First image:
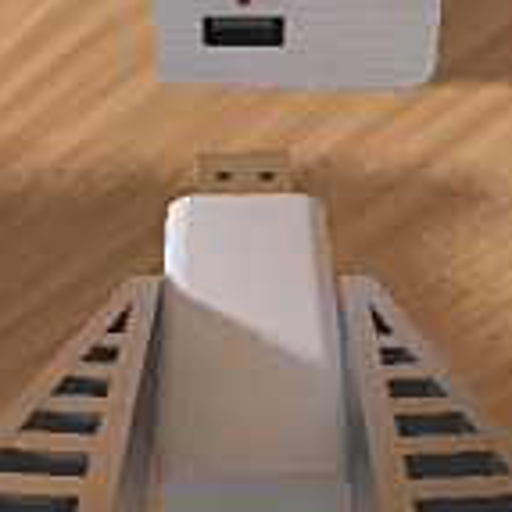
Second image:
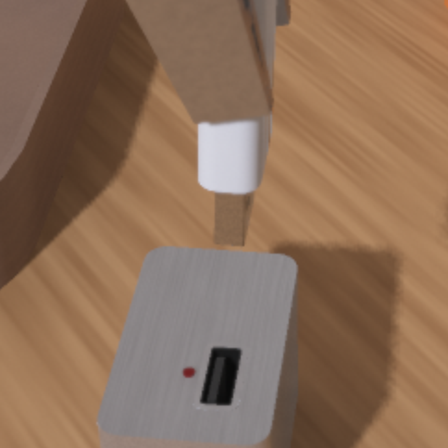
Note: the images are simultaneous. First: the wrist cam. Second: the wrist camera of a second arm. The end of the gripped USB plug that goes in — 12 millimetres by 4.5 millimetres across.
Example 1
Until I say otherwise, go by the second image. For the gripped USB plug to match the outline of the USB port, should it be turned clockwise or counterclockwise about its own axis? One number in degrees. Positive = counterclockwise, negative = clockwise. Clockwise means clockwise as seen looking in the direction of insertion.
-1

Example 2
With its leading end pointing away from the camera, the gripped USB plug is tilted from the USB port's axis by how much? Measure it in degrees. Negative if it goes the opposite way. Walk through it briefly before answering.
If it were straight, the gripped USB plug would be seen about 50° from end-on
It's seen about 51° from end-on
Its tail end leans 51 - 50 = 1° away from the camera, so its leading end points towards the camera
So: -1

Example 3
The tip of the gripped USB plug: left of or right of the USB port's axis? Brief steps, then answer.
Leading end at [234, 221], USB port at [221, 375]
Gap along the axis ≈ 32.8 mm
Pushed straight in, it lands at [240, 374]
Its miss has a component of 19.0 px right
Scale that way ≈ 6.14 px/mm
Offset = 19.0 / 6.14 = 3.1 mm
So: Right

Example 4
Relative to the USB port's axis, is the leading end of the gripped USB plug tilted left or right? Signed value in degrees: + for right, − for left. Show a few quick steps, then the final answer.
Leading end at [234, 221]
10 mm back along its center line: [235, 167]
If it were straight, that would be at [232, 168]
The difference has a component of 2.9 px right
At about 6.84 px/mm, that's 2.9 / 6.84 = 0.4 mm
Its tail end leans asin(0.4 / 10) = 2° that way, so its leading end points left
So: -2

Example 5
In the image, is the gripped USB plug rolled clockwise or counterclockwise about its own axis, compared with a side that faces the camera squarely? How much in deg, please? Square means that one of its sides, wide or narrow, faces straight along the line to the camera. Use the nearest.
Clockwise, 7 degrees
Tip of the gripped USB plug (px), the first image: [244, 164]
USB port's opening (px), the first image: [243, 31]
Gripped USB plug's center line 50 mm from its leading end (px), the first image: [253, 472]
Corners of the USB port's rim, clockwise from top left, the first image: [202, 15], [284, 16], [284, 46], [202, 45]
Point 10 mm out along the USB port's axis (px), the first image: [242, 61]
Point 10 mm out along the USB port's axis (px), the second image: [219, 331]
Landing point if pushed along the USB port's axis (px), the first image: [246, 48]
